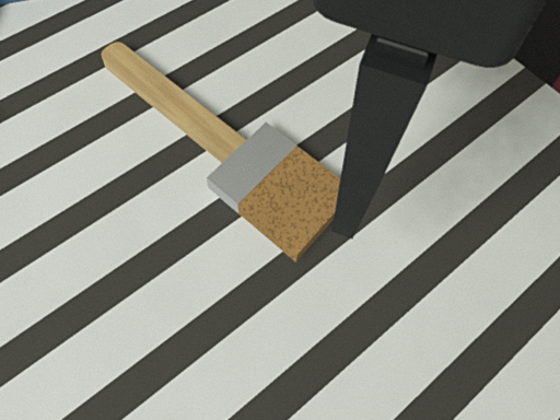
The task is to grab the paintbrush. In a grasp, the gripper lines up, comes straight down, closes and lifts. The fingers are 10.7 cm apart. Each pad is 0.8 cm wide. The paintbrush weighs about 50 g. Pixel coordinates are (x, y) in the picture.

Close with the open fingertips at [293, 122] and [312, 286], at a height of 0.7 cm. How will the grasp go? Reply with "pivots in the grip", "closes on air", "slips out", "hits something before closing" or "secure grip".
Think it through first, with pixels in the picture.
Way in: clear.
The fingers overlap it by 0.6 cm from their tips.
They meet a corner or a slope.
That's too steep for friction to hold.
Answer: slips out
